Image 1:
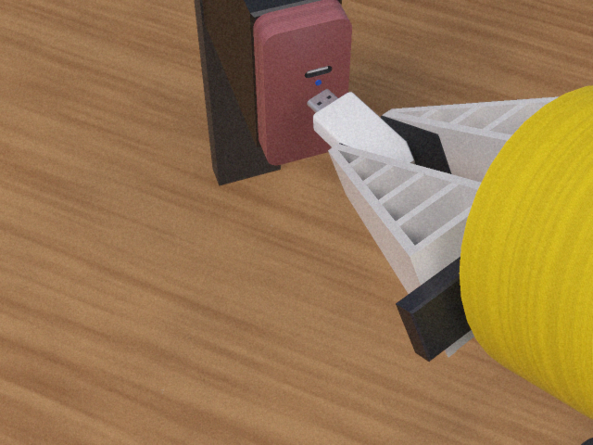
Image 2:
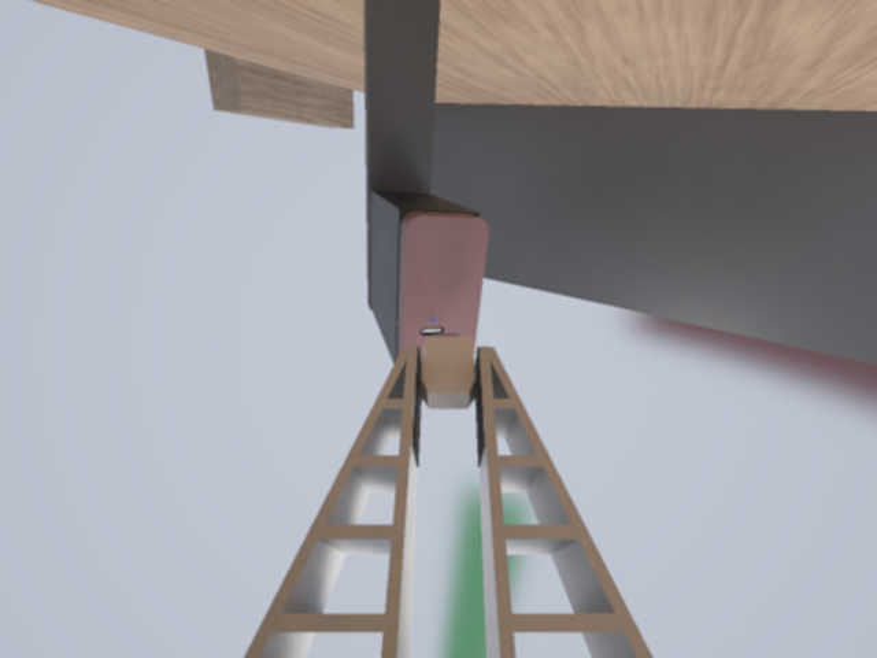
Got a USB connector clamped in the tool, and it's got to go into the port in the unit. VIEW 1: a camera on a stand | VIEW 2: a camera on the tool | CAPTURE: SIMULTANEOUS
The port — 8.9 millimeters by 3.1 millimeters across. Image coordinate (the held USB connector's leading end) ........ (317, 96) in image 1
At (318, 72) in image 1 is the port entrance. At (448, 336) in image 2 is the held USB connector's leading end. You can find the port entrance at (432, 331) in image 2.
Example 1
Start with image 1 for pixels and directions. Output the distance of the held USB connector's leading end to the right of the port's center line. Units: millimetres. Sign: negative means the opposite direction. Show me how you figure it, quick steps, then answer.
Leading end at (317, 96), port at (318, 72)
Gap along the axis ≈ 8.1 mm
Pushed straight in, it lands at (308, 78)
Its miss has a component of 11.7 px left
Scale that way ≈ 3.32 px/mm
Offset = 11.7 / 3.32 = 3.5 mm
So: -3.5
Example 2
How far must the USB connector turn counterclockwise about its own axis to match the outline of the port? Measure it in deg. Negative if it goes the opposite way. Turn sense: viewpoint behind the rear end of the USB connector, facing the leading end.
-5
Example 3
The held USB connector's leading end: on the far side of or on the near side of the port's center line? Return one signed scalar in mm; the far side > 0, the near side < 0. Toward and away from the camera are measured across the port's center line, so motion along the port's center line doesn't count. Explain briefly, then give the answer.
Image 1: leading end at (317, 96), port at (318, 72)
Image 2: leading end at (448, 336), port at (432, 331)
Let g be the gap along the axis, d the offset away from image 1's camera, and s the offset to the right in image 1
s ≈ -3.5 mm
In image 1 it looks 6.4 mm out along the axis: 0.75 g + 0.66 d + 0.01 s = 6.4
In image 2 it looks 4.4 mm out along the axis: 0.49 g - 0.84 d - 0.23 s = 4.4
Solving: g = 8.2 mm, d = 0.5 mm
So: 0.5
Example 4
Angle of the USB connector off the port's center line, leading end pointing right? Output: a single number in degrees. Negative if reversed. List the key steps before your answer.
Leading end at (317, 96)
20 mm back along its center line: (360, 136)
If it were straight, that would be at (341, 144)
The difference has a component of 20.8 px right
At about 3.49 px/mm, that's 20.8 / 3.49 = 6.0 mm
Its rear end leans asin(6.0 / 20) = 17° that way, so its leading end points left
So: -17
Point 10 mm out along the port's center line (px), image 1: (329, 94)
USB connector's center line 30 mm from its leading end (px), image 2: (448, 384)
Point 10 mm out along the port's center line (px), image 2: (440, 343)
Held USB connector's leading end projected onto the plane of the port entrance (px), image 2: (441, 326)
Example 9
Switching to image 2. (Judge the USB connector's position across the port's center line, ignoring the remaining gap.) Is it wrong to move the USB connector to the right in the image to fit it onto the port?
Yes
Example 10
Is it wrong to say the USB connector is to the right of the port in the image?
No
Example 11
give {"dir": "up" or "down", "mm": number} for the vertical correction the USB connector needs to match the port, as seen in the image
{"dir": "down", "mm": 1.3}
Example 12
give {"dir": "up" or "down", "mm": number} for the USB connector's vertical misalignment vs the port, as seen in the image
{"dir": "up", "mm": 1.3}
